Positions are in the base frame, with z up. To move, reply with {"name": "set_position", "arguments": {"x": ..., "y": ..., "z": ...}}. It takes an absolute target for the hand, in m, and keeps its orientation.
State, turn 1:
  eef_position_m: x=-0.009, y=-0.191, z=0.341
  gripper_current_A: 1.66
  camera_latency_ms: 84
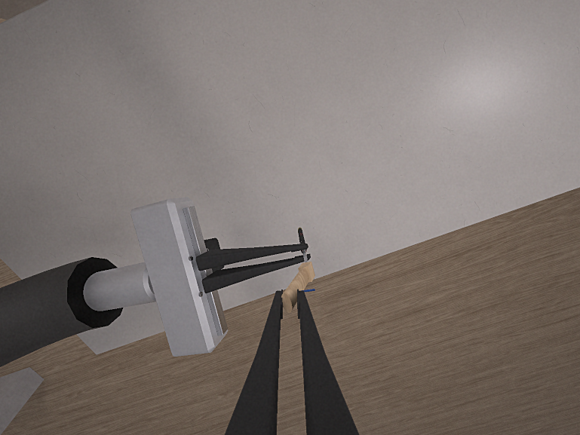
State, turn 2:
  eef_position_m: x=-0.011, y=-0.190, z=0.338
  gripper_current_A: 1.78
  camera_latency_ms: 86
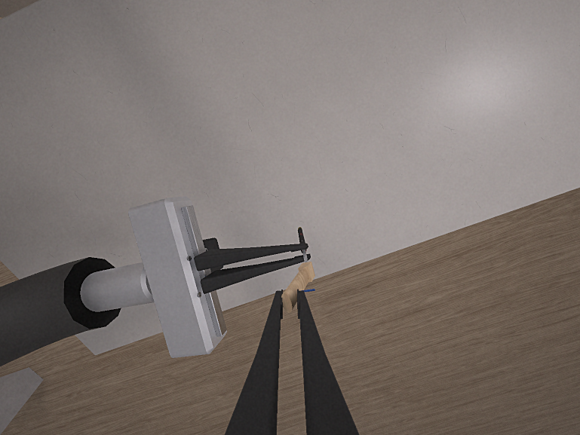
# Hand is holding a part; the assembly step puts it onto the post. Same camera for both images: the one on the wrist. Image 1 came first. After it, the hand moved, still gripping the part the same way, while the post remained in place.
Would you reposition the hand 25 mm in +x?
{"name": "set_position", "arguments": {"x": 0.014, "y": -0.190, "z": 0.338}}
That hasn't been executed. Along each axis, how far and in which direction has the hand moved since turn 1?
x=-0.002, y=0.001, z=-0.003
